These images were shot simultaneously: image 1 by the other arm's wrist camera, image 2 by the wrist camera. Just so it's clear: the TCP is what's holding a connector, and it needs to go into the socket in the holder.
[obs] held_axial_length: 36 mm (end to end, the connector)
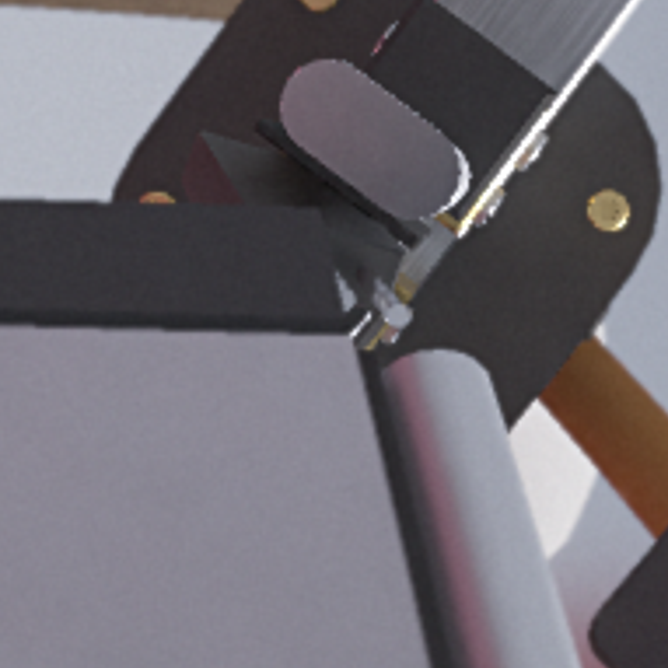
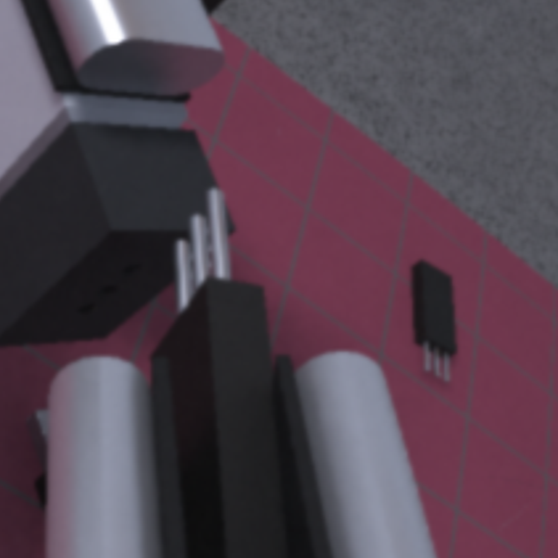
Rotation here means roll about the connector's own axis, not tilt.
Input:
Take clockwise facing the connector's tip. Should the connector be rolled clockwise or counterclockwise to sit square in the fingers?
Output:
Clockwise
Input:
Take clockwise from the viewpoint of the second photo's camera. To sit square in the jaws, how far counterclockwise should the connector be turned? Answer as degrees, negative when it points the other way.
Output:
18
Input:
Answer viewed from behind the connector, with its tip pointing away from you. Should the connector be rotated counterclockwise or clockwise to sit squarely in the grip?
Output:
Counterclockwise
